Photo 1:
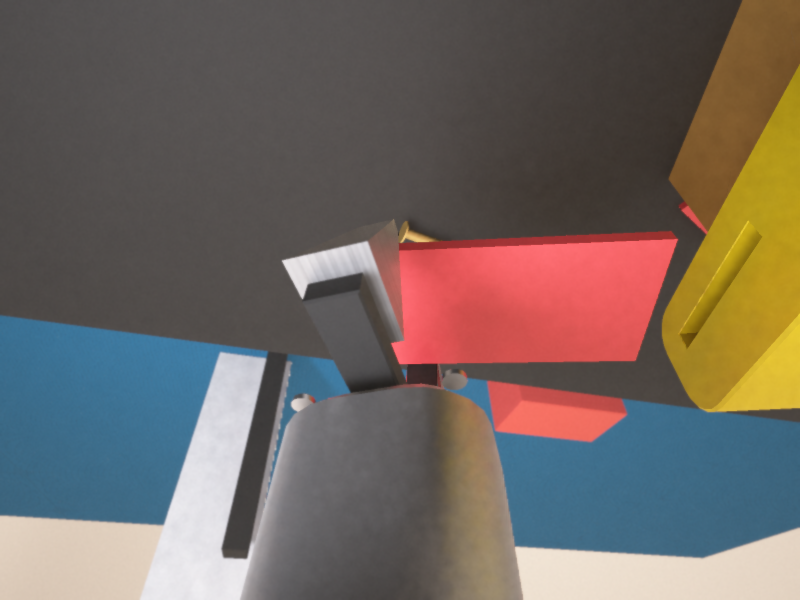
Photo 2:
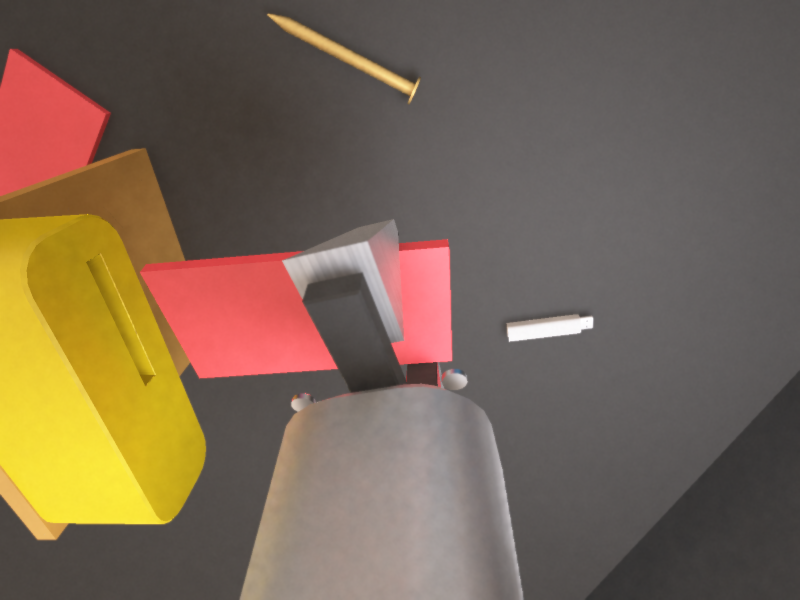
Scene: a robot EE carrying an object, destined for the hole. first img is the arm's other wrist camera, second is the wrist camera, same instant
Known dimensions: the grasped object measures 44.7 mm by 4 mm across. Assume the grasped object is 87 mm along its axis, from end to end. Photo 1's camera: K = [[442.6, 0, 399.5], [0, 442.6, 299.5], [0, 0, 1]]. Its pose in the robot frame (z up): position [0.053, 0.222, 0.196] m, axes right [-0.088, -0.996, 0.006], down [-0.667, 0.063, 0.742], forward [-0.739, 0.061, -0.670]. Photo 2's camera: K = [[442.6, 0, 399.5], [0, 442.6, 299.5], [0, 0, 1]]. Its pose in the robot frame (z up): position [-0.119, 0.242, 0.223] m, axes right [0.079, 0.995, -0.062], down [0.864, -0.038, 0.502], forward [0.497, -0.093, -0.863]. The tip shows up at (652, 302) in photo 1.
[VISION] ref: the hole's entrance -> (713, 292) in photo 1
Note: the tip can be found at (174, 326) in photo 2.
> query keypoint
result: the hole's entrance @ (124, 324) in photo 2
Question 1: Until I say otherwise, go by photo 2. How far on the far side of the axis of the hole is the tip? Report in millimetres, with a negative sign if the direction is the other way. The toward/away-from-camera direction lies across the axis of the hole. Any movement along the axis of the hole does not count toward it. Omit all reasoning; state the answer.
-1.9

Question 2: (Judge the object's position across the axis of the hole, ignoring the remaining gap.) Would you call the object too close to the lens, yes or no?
Yes

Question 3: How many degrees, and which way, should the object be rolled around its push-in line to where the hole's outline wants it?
9° clockwise.

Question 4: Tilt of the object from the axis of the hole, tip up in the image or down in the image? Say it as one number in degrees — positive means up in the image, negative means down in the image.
-2

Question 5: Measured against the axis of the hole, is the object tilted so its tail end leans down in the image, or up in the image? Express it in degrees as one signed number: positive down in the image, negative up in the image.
-2

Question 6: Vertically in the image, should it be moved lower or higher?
Higher

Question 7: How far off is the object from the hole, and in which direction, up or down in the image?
1.2 mm down

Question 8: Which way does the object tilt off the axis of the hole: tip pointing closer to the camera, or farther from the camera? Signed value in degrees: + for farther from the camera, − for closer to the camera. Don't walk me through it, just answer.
-2

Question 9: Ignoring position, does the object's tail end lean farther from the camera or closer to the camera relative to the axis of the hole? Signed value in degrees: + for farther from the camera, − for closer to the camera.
2
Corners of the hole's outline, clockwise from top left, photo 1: (748, 221), (761, 237), (686, 348), (678, 333)
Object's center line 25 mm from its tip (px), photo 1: (562, 304)
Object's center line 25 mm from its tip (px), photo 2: (252, 320)
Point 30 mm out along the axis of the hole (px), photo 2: (213, 321)
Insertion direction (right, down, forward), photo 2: [-0.99, 0.04, 0.09]
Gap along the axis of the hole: 18.2 mm
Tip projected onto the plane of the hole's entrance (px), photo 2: (120, 328)
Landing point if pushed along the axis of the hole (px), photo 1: (717, 298)
